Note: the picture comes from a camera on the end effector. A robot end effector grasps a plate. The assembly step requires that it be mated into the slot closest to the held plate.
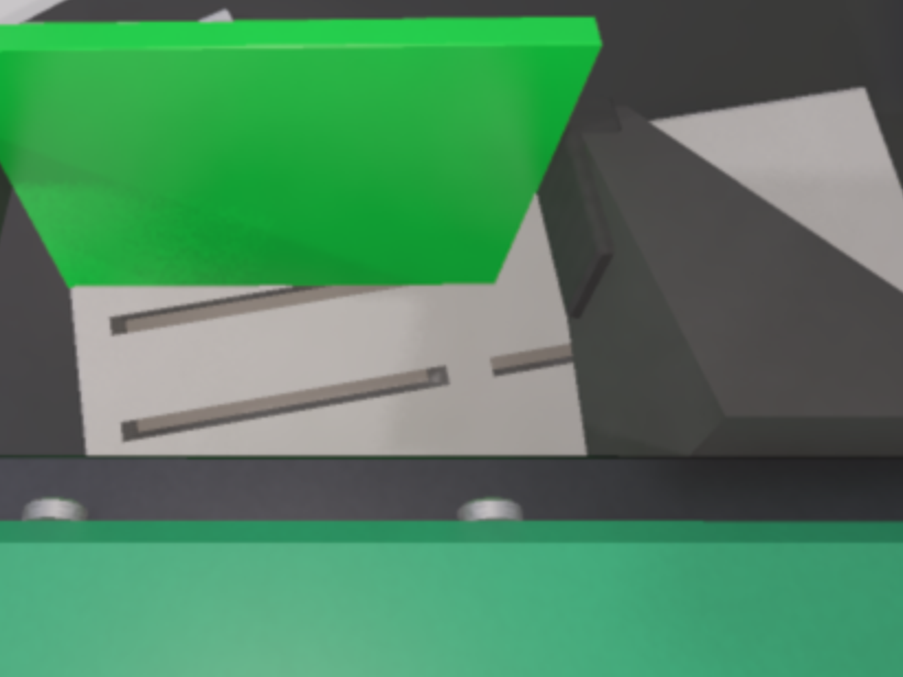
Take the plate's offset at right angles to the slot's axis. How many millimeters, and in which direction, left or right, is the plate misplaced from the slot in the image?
1.0 mm, right
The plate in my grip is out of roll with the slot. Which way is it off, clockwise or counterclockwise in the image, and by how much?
Clockwise, by 10°.
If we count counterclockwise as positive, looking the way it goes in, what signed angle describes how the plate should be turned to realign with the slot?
10°
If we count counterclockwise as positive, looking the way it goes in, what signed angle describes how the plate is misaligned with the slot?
-10°
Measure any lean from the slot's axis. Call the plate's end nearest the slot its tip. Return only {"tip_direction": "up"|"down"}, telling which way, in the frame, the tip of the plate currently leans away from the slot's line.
{"tip_direction": "down"}
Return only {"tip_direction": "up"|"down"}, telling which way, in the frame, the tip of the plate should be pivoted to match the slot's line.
{"tip_direction": "up"}
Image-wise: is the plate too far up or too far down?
Too far up
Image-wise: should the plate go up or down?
Down
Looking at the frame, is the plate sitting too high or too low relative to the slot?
Too high
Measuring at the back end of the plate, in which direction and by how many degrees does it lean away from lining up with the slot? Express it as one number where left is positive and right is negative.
+2°
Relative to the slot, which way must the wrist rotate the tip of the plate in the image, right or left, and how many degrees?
Left, 2 degrees
